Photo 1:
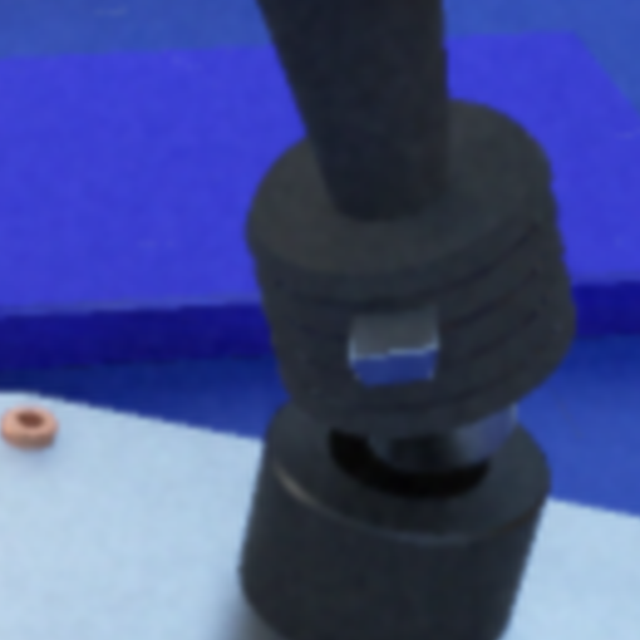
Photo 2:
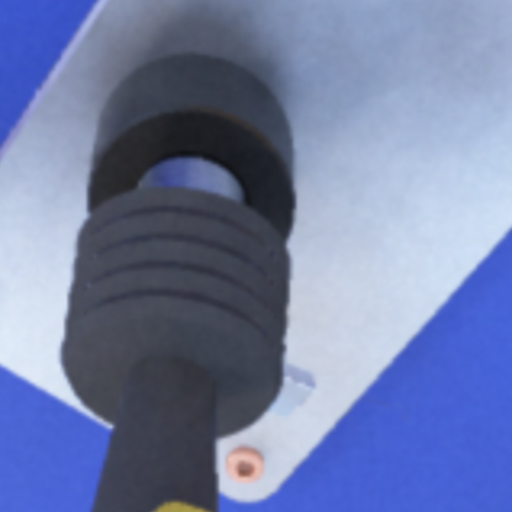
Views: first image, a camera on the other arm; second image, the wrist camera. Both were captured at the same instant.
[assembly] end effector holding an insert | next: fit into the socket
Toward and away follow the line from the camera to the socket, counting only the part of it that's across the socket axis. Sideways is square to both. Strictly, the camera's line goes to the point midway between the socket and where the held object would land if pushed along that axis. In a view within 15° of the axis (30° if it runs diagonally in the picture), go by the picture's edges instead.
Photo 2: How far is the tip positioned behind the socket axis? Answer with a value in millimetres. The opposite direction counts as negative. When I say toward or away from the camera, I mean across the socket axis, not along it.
-2.1
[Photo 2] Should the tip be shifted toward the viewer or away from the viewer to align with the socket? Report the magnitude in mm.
2.1 mm away
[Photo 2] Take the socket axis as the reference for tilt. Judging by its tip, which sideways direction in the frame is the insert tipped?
Right
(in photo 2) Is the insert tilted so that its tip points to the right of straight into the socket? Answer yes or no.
yes
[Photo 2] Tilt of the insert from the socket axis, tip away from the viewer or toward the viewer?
toward
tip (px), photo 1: [442, 426]
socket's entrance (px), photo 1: [408, 452]
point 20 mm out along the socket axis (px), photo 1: [473, 198]
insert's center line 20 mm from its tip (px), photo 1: [393, 193]
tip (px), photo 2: [191, 195]
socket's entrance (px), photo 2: [191, 207]
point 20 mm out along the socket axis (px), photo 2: [184, 320]
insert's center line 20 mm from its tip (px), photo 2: [171, 375]
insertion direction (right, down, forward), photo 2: [-0.04, -0.68, 0.74]
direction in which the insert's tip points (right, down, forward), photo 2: [0.04, -0.89, 0.45]
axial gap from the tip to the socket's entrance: 1.9 mm
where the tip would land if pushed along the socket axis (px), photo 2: [192, 185]
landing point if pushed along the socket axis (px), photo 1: [437, 448]
